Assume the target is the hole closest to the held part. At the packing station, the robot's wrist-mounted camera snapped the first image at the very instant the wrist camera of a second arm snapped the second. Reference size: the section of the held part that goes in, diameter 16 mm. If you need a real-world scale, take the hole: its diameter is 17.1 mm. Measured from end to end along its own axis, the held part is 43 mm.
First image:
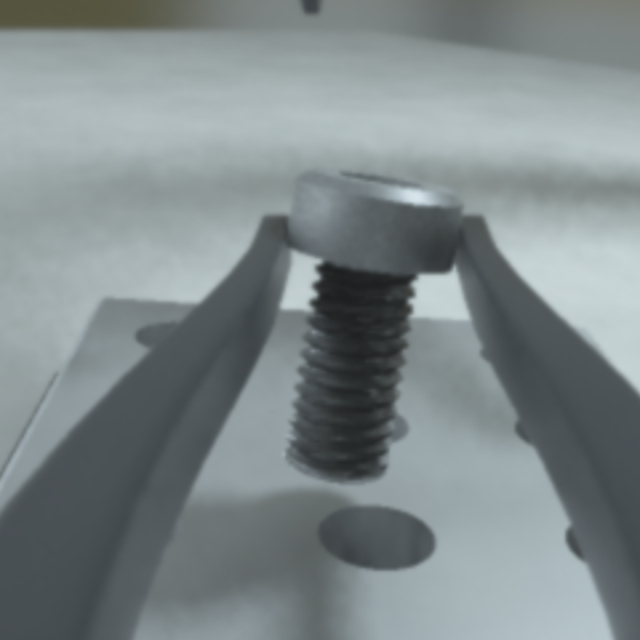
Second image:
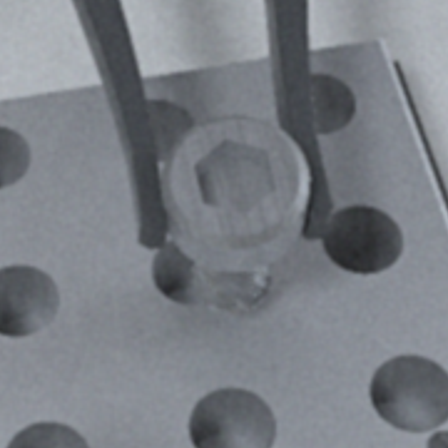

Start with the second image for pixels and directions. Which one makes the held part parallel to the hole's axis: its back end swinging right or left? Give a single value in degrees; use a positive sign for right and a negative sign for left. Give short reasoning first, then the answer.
Lower end at [232, 278]
30 mm back along its center line: [234, 211]
If it were straight, that would be at [241, 190]
The difference has a component of 6.3 px left
At about 5.67 px/mm, that's 6.3 / 5.67 = 1.1 mm
Its back end leans asin(1.1 / 30) = 2° that way, so its lower end points right
So: 2
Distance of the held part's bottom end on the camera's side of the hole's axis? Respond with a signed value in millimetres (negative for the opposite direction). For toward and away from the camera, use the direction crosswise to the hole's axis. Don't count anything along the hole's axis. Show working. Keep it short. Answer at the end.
The second image: lower end at [232, 278], hole at [192, 269]
The first image: lower end at [335, 464], hole at [377, 536]
Let g be the gap along the axis, d the offset away from the second image's camera, and s the offset to the right in the second image
s ≈ 8.2 mm
In the second image it looks -1.4 mm out along the axis: 0.52 g + 0.85 d - 0.03 s = -1.4
In the first image it looks 9.3 mm out along the axis: 0.86 g - 0.51 d + 0.08 s = 9.3
Solving: g = 6.8 mm, d = -5.5 mm
So: 5.5
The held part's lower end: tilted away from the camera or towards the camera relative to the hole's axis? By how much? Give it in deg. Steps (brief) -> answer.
If it were straight, the held part would be seen about 31° from end-on
It's seen about 23° from end-on
Its back end leans 31 - 23 = 8° towards the camera, so its lower end points away from the camera
So: Away, 8°
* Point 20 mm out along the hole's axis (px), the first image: [390, 407]
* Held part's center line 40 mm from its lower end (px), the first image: [378, 200]
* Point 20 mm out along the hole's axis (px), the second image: [195, 214]
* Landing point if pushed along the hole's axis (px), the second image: [230, 296]
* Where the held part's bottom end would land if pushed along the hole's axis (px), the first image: [331, 506]
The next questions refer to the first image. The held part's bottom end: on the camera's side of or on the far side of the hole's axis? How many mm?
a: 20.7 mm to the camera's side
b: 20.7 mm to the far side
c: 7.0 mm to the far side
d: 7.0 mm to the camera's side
c
